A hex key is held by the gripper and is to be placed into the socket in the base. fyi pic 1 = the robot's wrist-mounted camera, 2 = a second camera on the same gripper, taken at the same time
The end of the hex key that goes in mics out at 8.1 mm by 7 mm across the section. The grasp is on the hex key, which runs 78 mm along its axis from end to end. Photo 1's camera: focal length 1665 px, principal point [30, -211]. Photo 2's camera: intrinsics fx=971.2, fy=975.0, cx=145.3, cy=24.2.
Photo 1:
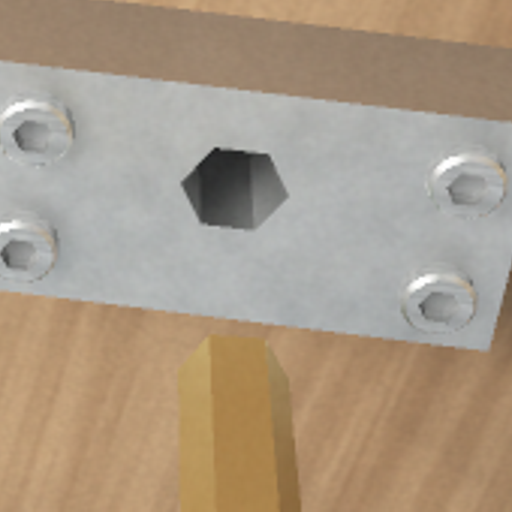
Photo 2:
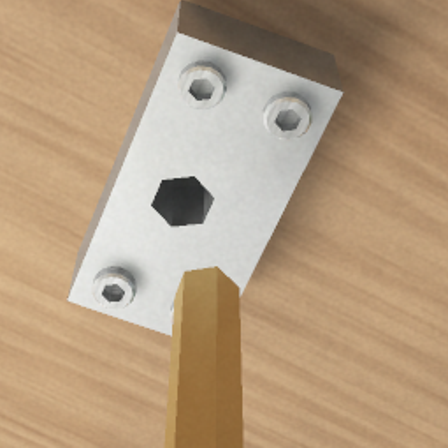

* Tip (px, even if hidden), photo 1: [232, 369]
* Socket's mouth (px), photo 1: [234, 189]
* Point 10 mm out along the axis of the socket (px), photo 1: [240, 270]
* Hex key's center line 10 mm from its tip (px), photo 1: [238, 473]
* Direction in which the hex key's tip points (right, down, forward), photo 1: [0.07, -0.40, 0.92]
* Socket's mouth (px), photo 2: [182, 201]
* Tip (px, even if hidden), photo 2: [206, 289]
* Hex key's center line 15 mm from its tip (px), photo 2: [204, 379]
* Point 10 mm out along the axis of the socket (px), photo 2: [179, 246]
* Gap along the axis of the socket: 16.4 mm
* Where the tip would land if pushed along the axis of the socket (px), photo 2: [208, 212]
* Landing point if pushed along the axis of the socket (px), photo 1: [224, 227]
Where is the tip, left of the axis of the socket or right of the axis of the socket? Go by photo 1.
Left
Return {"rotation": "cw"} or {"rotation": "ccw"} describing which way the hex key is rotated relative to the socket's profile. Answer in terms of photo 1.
{"rotation": "ccw"}
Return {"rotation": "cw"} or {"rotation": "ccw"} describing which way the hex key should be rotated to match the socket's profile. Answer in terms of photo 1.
{"rotation": "cw"}
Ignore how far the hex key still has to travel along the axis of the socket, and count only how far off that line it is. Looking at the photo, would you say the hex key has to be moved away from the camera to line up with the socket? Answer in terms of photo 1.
No
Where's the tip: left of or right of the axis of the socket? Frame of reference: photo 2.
Right
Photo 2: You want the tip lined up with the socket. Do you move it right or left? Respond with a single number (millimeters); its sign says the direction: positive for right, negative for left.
-3.6
